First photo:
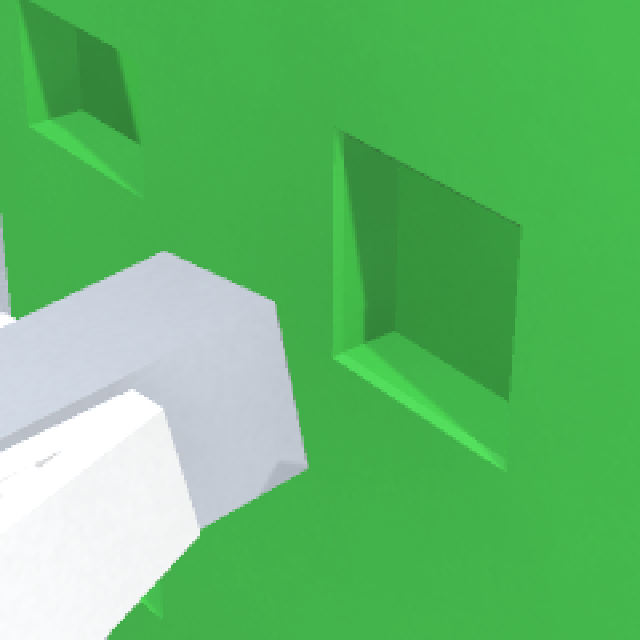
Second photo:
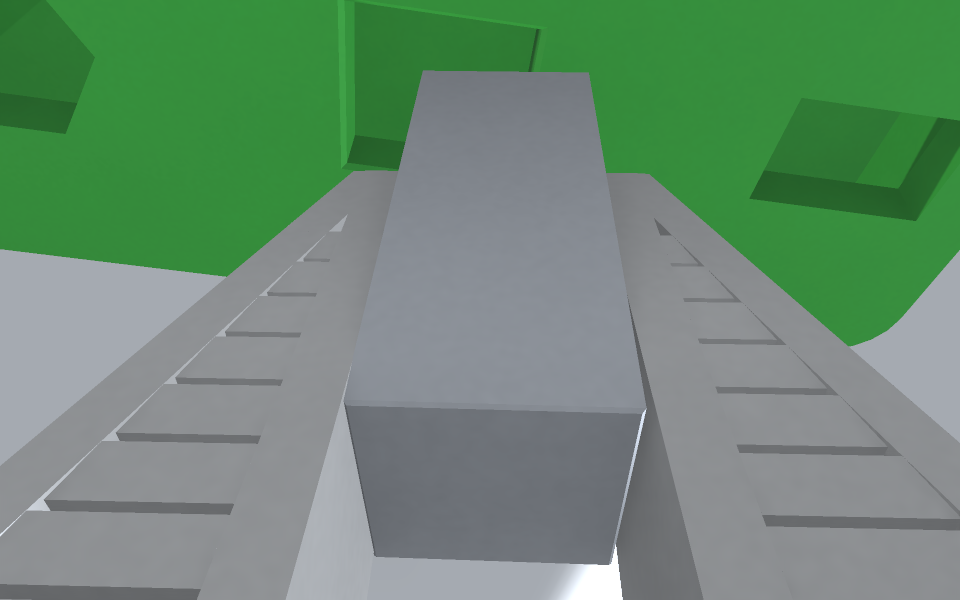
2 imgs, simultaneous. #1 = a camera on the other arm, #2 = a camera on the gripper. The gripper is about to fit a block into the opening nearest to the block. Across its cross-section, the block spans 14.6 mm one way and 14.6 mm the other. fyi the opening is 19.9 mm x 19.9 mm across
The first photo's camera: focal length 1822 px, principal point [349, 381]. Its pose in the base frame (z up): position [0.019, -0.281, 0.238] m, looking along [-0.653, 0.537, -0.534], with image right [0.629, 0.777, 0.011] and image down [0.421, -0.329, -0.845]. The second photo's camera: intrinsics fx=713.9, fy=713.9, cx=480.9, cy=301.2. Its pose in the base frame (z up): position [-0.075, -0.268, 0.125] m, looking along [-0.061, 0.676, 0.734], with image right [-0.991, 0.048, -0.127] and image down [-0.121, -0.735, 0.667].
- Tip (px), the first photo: [237, 357]
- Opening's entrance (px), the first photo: [418, 297]
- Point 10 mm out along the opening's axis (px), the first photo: [316, 338]
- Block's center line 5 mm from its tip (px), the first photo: [184, 384]
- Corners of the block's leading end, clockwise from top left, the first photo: [166, 249], [276, 300], [309, 467], [203, 407]
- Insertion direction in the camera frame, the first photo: [0.78, -0.33, 0.54]
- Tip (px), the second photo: [504, 144]
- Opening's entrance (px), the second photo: [435, 104]
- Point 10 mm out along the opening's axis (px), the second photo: [426, 158]
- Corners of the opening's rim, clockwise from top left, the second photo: [343, 3], [541, 32], [510, 187], [346, 165]
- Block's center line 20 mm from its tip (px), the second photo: [499, 278]
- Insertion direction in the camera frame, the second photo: [0.05, -0.73, 0.68]
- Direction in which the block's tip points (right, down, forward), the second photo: [0.04, -0.66, 0.75]
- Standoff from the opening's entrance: 12 mm
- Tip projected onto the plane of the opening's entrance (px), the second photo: [507, 78]
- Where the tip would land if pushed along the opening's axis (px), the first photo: [358, 309]
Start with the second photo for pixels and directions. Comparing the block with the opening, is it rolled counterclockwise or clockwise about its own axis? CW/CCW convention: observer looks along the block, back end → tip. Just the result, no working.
Counterclockwise
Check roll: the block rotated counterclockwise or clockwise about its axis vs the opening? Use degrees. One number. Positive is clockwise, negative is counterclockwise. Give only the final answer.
-8
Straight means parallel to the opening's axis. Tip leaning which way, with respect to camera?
Away from the camera.
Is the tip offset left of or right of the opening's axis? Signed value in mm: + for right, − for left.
+7
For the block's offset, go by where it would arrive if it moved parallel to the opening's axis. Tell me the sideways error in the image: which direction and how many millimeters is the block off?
Right, 7 mm
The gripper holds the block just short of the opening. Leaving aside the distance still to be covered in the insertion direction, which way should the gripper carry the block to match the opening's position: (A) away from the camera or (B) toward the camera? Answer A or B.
A
